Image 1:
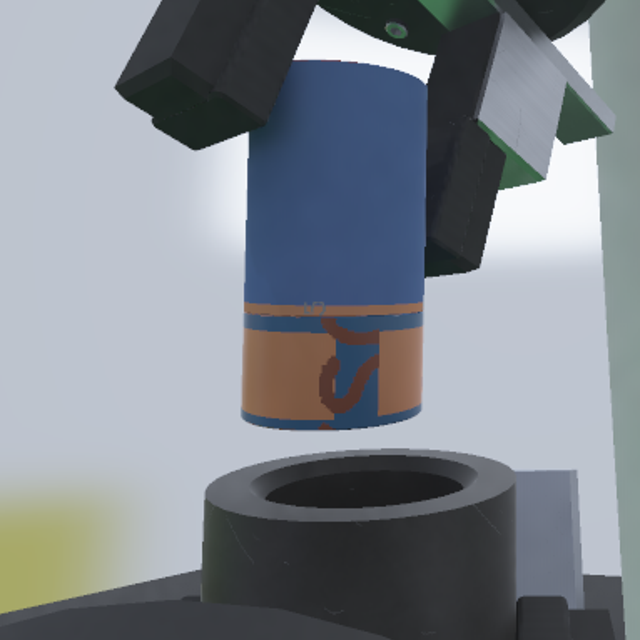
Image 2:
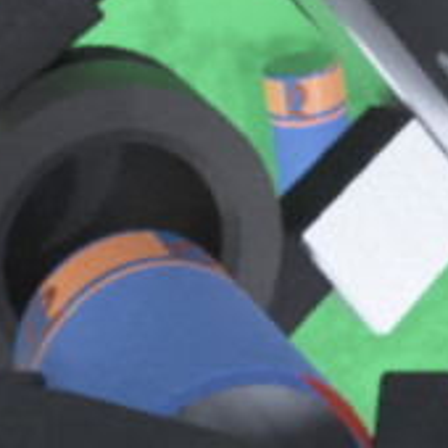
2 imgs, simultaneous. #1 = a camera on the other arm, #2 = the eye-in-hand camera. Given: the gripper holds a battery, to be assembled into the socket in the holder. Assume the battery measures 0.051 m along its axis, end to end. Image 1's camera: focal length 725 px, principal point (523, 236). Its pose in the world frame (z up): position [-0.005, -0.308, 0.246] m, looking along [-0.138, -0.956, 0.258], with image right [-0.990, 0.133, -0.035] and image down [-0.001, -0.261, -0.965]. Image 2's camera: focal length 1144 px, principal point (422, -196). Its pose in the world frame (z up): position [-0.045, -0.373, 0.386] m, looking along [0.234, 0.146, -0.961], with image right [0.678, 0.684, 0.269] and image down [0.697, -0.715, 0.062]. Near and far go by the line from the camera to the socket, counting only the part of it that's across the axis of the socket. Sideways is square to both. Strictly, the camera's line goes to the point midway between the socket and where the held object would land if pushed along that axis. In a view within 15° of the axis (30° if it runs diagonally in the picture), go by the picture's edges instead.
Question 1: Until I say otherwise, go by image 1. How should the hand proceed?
Swing the battery's tail end 3 degrees away from the camera, pivoting on its tip. Shift the battery 5 mm right and 6 mm towards the camera. Then guide it straight in.
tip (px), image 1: (334, 412)
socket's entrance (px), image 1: (367, 477)
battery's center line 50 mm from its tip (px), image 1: (341, 81)
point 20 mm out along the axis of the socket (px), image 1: (370, 335)
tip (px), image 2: (129, 342)
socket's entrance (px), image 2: (118, 255)
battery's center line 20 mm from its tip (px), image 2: (162, 403)
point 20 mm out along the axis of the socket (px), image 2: (142, 310)
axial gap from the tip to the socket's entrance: 8 mm
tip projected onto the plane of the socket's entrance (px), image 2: (120, 318)
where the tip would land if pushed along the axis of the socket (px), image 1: (332, 470)
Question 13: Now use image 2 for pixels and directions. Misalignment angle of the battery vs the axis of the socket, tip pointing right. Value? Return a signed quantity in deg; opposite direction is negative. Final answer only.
-3
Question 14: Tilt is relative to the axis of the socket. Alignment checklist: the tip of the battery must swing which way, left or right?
right
